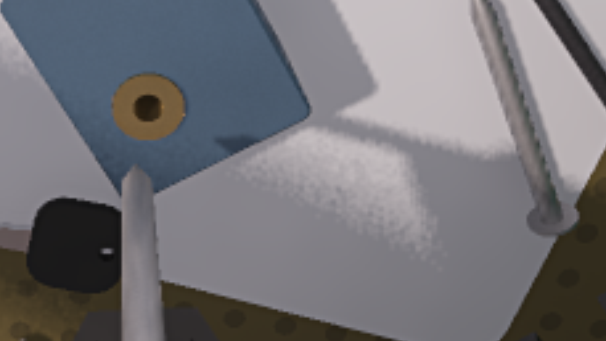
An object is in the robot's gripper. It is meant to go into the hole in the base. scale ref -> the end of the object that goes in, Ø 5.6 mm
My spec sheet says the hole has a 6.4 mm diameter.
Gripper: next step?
Tilt the object's back end 5 degrees farther from the camera, pivoting on its tip. Move the object 3.1 mm right and 0.8 mm closer to the camera. Then push it straight in.
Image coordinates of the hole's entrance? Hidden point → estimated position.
[148, 108]
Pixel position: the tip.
[136, 166]
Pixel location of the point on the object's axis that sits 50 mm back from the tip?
[143, 324]
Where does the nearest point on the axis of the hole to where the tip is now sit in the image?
[152, 161]
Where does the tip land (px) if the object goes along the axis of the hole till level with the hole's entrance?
[133, 112]
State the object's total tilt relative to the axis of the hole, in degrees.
5 degrees
